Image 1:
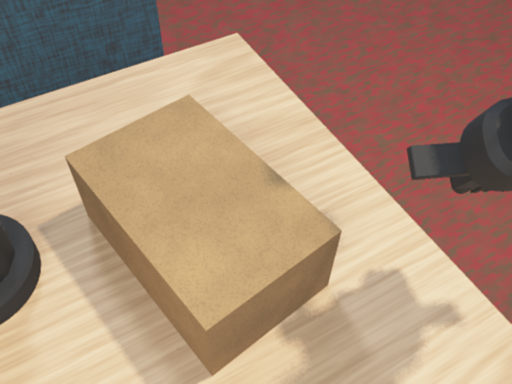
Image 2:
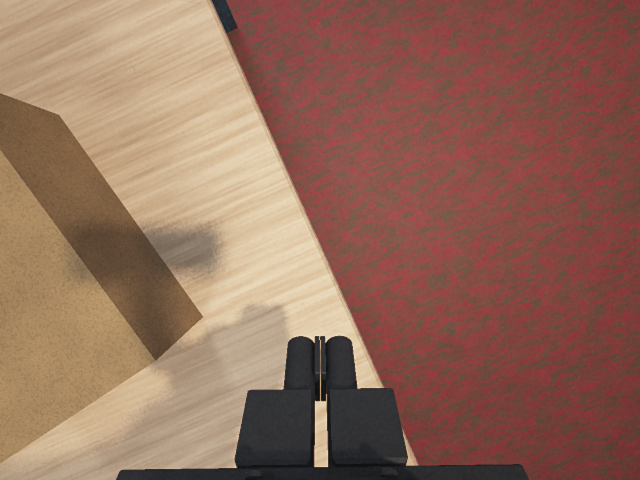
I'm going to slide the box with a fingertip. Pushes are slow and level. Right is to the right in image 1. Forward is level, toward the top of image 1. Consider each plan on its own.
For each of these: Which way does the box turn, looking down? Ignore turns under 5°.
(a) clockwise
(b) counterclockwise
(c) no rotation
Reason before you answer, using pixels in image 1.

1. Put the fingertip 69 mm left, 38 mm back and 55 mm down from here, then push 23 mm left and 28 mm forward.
Center of mass: (199, 222)
Path: (348, 279) to (309, 242)
Looking along the push, its line passes 47 mm right of the center of mass.
Pushing on the right turns it counterclockwise.
Answer: b

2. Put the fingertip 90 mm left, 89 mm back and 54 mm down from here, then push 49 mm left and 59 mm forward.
Center of mass: (199, 222)
Path: (323, 357) to (239, 266)
Looking along the push, its line passes 1 mm left of the center of mass.
That leaves almost no lever to turn it.
Answer: c

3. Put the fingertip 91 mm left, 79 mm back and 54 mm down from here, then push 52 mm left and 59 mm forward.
Center of mass: (199, 222)
Path: (320, 340) to (232, 254)
The line of the push goes through the center of mass.
That leaves almost no lever to turn it.
Answer: c
